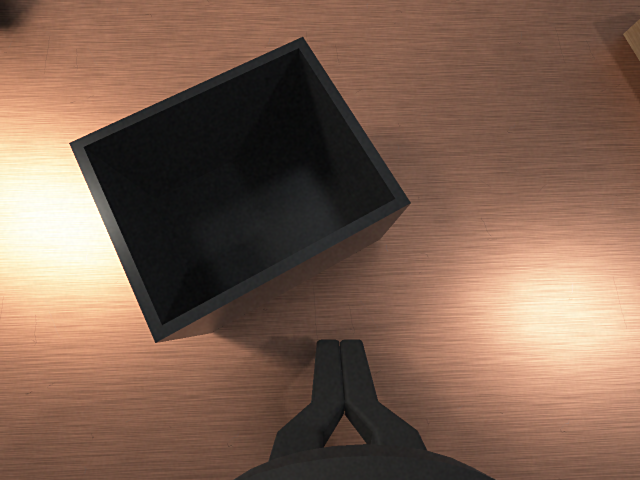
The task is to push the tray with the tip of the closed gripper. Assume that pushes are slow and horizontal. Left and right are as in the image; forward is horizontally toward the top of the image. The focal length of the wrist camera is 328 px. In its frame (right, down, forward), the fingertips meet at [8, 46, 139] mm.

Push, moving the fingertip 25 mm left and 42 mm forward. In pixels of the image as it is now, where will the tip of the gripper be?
[283, 251]

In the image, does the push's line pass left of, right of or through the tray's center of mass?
Through it

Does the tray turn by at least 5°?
No.

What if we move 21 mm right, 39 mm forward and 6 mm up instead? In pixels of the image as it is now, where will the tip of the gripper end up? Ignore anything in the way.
[387, 254]

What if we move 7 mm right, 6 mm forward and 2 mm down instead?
[355, 333]
